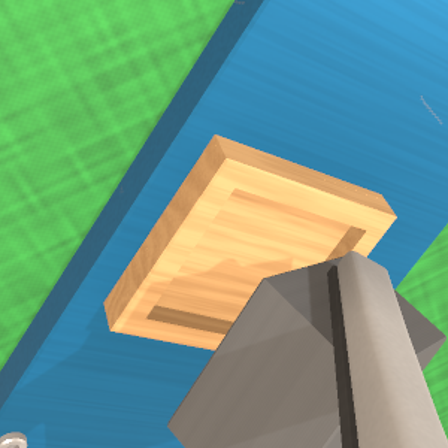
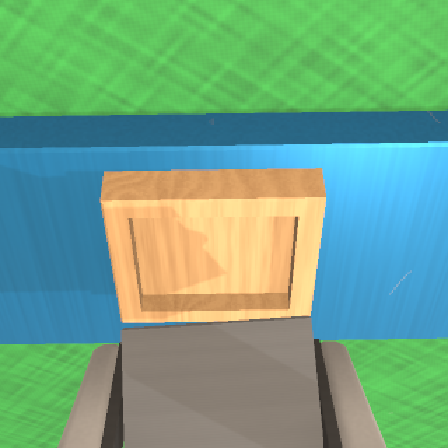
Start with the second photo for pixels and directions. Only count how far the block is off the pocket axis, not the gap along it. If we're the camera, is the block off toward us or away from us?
toward us
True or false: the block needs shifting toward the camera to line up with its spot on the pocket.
False
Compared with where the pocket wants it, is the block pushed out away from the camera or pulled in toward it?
Pulled in
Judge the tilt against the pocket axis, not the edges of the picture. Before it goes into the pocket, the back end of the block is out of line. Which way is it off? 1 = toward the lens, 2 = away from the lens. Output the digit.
2
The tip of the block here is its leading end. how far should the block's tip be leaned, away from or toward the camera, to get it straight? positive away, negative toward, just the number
+29°
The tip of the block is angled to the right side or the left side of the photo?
It is angled to the left side.
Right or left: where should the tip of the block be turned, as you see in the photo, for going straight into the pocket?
right
